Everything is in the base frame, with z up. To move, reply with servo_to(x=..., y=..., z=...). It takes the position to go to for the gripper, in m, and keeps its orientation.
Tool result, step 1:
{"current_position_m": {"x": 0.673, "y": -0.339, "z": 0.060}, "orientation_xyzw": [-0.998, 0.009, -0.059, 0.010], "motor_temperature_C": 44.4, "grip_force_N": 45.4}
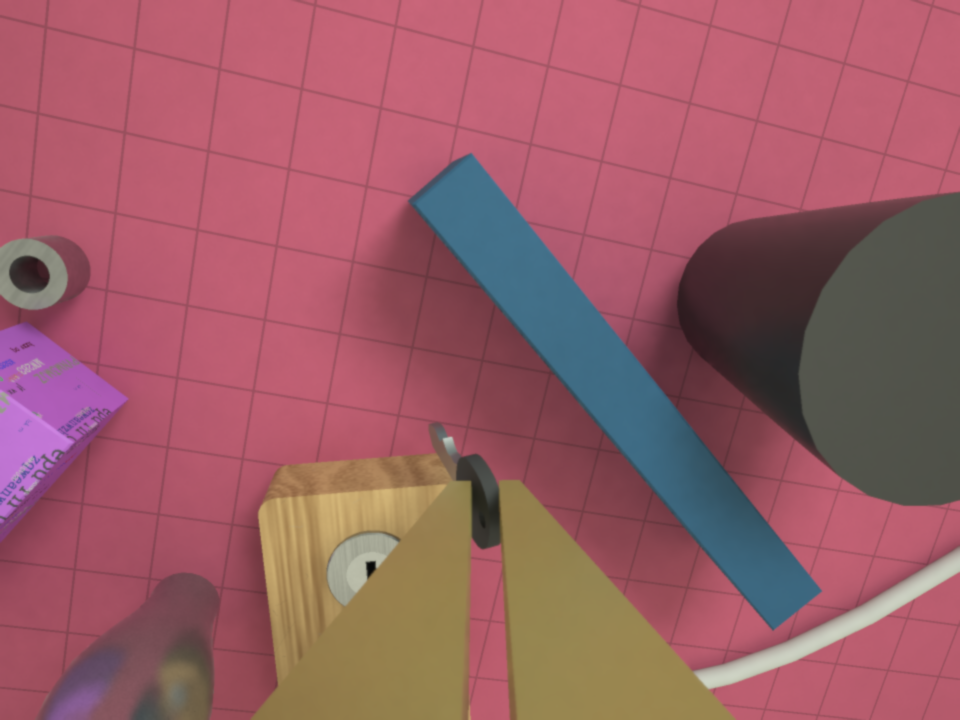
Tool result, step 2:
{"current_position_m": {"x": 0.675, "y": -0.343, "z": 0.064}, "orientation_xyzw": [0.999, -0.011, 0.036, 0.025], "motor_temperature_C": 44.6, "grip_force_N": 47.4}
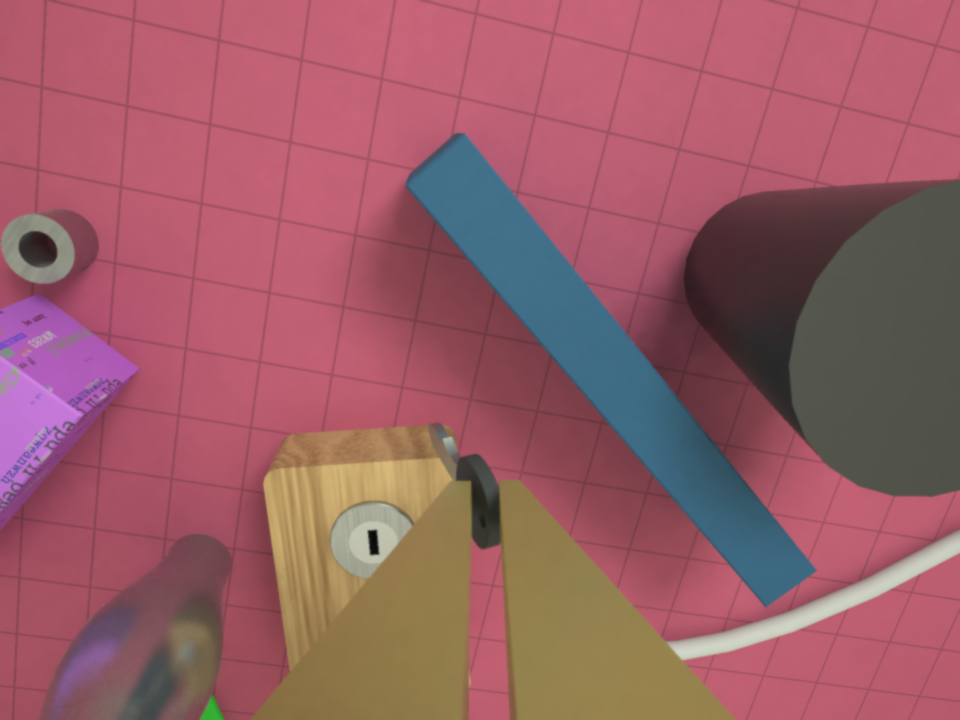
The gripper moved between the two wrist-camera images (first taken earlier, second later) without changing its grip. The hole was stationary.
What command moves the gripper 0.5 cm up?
servo_to(x=0.675, y=-0.343, z=0.069)
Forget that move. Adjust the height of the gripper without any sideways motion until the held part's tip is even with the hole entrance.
servo_to(x=0.675, y=-0.343, z=0.058)
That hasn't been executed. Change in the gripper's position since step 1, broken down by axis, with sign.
{"x": 0.002, "y": -0.004, "z": 0.004}
